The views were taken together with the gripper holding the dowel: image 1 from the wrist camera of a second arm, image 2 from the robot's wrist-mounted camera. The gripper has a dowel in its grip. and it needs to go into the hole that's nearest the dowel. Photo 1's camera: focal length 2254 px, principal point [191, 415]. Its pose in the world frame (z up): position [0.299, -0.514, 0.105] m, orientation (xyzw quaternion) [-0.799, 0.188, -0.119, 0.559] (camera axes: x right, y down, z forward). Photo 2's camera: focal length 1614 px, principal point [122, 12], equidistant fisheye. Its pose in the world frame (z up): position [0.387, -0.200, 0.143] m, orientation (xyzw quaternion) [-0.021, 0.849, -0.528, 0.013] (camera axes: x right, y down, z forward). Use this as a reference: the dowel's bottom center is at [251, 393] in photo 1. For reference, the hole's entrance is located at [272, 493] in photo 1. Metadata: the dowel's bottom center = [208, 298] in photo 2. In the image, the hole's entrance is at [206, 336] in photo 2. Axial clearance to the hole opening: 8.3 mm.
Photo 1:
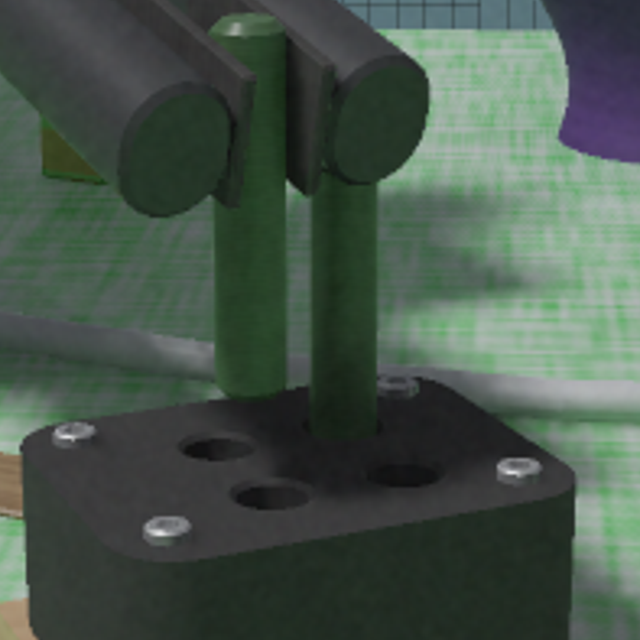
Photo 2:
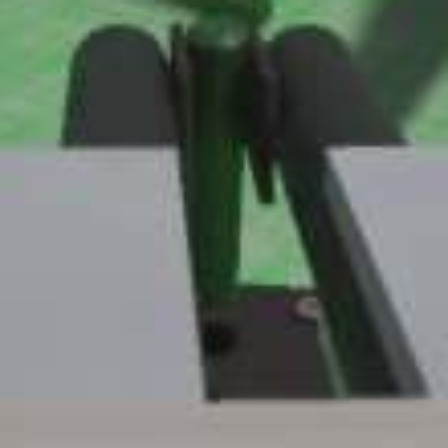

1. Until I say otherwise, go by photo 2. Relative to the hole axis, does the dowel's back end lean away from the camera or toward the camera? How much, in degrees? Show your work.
Bottom at [208, 298]
30 mm back along its center line: [216, 58]
If it were straight, that would be at [216, 58]
The difference has a component of 0.3 px away from the camera
At about 4.62 px/mm, that's 0.3 / 4.62 = 0.1 mm
Its back end leans asin(0.1 / 30) = 0° that way
So: 0°

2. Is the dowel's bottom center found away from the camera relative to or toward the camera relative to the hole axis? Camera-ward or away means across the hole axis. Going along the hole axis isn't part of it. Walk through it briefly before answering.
Photo 2: bottom at [208, 298], hole at [206, 336]
Photo 1: bottom at [251, 393], hole at [272, 493]
Let g be the gap along the axis, d the offset away from photo 2's camera, and s the offset to the right in photo 2
s ≈ 0.1 mm
In photo 2 it looks 4.2 mm out along the axis: 0.79 g + 0.61 d = 4.2
In photo 1 it looks 9.0 mm out along the axis: 0.93 g - 0.34 d - 0.17 s = 9.0
Solving: g = 8.3 mm, d = -3.8 mm
So: Toward
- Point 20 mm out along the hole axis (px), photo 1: [270, 279]
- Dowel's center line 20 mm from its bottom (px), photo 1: [249, 176]
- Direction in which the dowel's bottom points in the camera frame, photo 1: [0.02, 0.94, 0.35]
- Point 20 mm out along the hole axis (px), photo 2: [211, 190]
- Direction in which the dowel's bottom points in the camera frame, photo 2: [0.00, 0.90, 0.44]
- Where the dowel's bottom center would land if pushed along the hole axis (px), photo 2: [206, 357]
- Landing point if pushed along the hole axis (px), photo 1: [252, 479]

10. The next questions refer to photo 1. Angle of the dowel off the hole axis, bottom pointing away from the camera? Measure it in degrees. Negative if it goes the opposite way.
0
